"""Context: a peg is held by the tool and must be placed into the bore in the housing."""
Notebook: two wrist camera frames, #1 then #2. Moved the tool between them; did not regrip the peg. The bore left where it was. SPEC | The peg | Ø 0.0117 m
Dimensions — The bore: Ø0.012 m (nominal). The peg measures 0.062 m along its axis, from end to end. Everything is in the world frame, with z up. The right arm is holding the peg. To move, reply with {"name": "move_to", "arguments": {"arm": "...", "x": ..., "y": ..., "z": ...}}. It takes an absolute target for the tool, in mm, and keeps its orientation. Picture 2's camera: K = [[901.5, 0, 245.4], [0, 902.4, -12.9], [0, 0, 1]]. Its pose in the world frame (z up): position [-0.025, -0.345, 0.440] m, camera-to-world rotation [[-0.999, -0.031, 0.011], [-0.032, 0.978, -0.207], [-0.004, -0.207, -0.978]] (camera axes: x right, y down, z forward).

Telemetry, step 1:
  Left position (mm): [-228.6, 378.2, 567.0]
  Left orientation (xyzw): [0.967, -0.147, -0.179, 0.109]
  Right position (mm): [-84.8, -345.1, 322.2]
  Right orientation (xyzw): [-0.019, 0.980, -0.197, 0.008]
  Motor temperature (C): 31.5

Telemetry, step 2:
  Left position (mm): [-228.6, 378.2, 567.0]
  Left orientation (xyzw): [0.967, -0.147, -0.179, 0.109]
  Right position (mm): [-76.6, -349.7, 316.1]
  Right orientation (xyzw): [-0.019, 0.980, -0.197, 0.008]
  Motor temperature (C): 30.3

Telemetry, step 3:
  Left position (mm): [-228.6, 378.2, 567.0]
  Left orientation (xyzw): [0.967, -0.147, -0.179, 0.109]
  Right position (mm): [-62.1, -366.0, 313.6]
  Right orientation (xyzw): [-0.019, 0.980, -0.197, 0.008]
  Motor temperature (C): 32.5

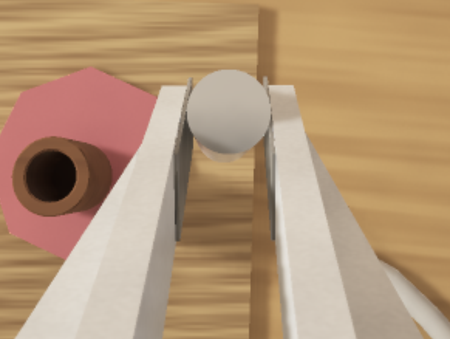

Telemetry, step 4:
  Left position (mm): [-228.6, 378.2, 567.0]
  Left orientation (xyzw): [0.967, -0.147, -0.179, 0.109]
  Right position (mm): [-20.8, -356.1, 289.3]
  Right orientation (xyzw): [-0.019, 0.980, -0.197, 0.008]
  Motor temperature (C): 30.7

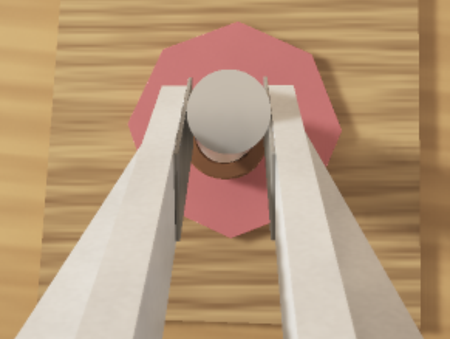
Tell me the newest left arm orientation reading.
[0.967, -0.147, -0.179, 0.109]

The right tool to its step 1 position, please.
{"name": "move_to", "arguments": {"arm": "right", "x": -84.8, "y": -345.1, "z": 322.2}}

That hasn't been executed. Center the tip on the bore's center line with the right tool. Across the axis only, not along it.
{"name": "move_to", "arguments": {"arm": "right", "x": -20.8, "y": -356.2, "z": 289.3}}
